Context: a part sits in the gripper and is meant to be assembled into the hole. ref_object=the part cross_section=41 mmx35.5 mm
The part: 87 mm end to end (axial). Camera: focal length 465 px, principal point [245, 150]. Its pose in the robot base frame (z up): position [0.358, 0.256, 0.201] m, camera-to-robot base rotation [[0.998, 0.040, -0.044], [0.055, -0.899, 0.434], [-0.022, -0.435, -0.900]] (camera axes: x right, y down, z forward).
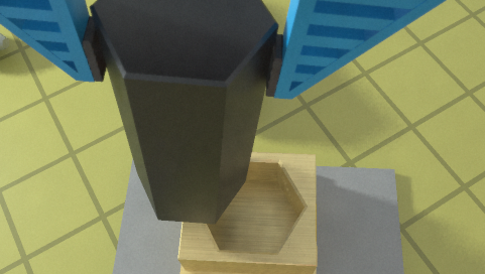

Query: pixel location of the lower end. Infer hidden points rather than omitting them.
[191, 178]
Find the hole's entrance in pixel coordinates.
[250, 203]
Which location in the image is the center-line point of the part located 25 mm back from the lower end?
[190, 147]
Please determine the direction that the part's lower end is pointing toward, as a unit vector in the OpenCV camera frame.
[-0.08, 0.46, 0.88]
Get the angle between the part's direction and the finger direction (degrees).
0
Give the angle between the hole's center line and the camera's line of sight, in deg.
19
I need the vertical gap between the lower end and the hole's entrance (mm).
8.2
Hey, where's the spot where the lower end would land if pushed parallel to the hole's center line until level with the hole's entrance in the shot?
[194, 186]
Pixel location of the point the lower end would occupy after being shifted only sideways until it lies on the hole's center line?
[249, 196]
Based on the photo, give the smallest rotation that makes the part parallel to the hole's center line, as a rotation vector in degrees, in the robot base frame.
[2, -6, 0]
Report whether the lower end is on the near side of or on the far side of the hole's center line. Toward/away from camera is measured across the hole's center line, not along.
Far side
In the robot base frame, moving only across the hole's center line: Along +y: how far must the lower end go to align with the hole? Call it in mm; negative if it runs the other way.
-6.3
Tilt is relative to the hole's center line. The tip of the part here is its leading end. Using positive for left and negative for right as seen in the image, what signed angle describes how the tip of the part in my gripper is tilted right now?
6°
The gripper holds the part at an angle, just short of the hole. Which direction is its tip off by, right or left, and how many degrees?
Left, 6 degrees
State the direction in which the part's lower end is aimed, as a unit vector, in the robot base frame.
[-0.11, -0.04, -0.99]
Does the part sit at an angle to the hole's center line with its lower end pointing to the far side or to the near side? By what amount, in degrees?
1 deg to the near side
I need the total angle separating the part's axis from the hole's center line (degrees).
6
